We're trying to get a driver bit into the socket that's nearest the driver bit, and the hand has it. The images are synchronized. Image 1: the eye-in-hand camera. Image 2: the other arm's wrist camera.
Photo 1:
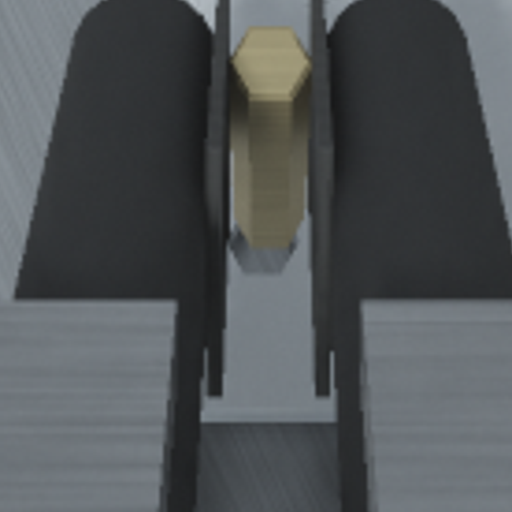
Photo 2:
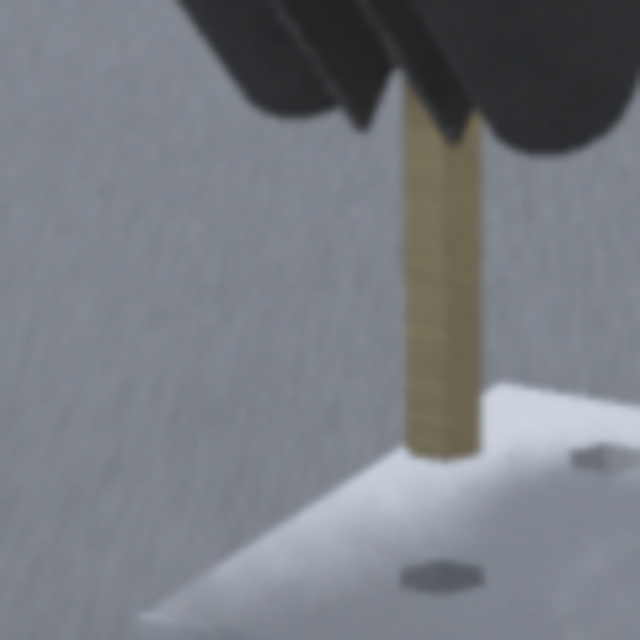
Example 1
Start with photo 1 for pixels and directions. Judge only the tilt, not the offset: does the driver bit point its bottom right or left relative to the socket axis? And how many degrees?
0.0 deg
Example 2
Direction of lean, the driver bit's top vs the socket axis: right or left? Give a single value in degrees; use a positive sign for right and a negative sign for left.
0.0
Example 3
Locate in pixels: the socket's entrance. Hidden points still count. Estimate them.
(262, 240)
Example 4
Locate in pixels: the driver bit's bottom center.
(269, 218)
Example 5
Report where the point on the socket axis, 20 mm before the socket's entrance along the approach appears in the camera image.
(262, 190)
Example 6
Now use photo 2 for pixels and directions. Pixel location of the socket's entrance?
(442, 577)
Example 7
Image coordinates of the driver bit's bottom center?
(444, 449)
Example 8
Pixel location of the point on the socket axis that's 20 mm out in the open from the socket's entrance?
(439, 355)
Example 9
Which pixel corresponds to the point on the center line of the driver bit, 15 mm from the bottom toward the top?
(443, 279)
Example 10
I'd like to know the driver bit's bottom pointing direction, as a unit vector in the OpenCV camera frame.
[-0.03, 0.94, 0.35]
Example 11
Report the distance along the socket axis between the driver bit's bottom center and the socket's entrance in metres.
0.0119 m
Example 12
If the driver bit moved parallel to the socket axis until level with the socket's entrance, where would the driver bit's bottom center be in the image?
(446, 581)
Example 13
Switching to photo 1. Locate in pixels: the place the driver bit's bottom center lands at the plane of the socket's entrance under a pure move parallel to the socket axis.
(269, 247)
